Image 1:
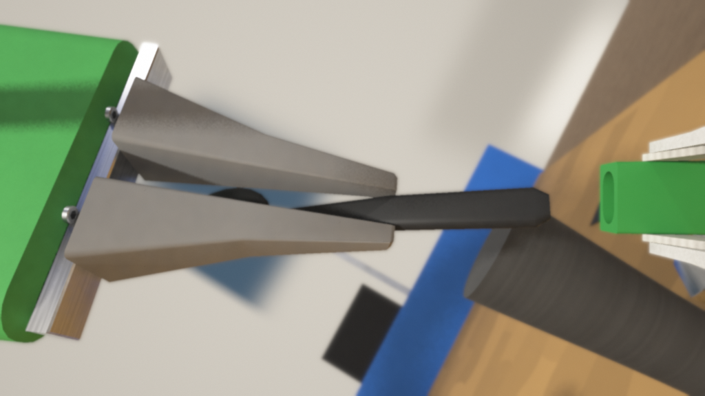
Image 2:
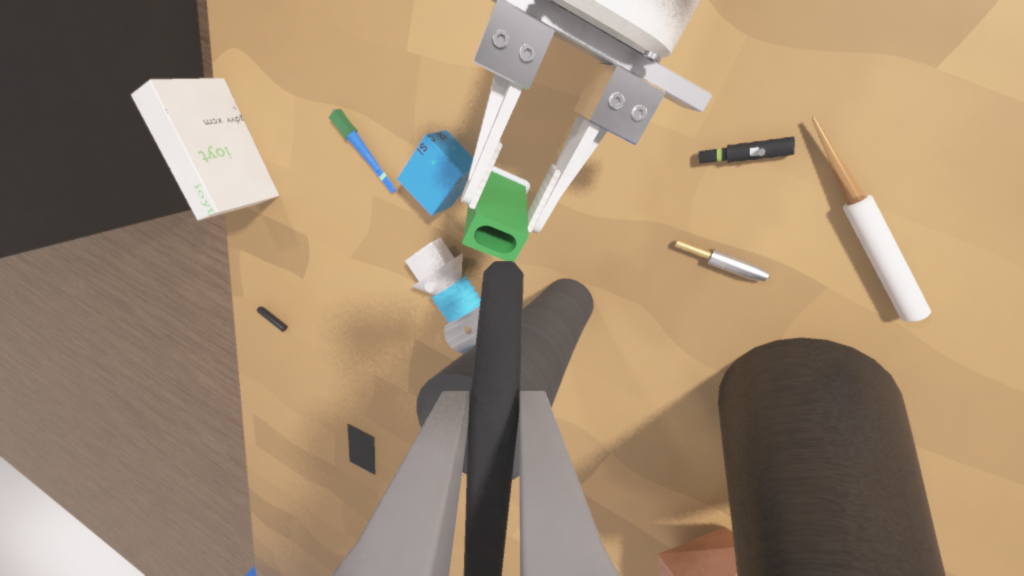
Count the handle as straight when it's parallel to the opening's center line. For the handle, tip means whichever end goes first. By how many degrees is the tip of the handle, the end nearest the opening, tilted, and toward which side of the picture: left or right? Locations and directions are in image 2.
1.6° to the right
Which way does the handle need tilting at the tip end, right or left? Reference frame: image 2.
Left
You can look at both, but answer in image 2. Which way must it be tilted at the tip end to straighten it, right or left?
left
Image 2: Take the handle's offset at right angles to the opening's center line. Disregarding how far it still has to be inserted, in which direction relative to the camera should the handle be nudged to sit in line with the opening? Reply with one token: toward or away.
away
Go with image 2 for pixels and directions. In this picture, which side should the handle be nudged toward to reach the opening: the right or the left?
It should be nudged toward the left.
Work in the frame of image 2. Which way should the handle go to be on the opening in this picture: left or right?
left
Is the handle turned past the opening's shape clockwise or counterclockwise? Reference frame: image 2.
counterclockwise
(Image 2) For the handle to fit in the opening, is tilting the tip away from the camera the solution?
Yes
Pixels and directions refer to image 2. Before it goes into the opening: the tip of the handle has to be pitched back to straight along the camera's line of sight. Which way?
Away from the lens
